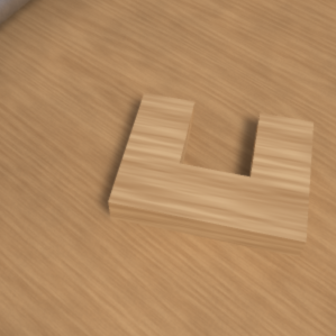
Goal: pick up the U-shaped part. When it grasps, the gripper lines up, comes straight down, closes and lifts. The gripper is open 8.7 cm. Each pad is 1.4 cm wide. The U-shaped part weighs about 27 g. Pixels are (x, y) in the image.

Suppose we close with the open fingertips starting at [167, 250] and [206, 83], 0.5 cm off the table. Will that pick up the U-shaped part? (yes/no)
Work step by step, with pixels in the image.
Way in: clear.
The fingers overlap it by 0.8 cm from their tips.
Width at the pads: 5.6 cm
Once gripped, the pads press on it head-on.
Weight: about 27 g
Center of mass: [214, 175], 1.4 cm horizontally from the middle of where it's gripped
The pads can hold that.
Answer: yes
